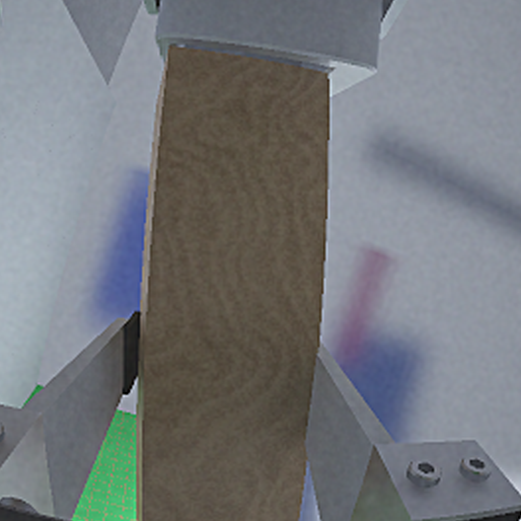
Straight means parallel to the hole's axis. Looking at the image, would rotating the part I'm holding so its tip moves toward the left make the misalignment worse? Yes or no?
Yes
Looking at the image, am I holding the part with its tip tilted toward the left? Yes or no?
Yes
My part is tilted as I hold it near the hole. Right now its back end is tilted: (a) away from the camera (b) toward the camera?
b
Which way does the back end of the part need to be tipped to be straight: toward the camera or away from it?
The back end needs to be tipped away from the camera.
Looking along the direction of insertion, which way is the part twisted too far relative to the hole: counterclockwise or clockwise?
clockwise
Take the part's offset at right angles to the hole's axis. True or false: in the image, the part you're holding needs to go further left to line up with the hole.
False
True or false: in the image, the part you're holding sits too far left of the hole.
True
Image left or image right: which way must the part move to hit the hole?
Image right
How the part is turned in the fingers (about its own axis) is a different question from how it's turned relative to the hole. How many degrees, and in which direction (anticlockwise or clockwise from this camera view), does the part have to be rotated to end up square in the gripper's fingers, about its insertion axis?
12°, anticlockwise
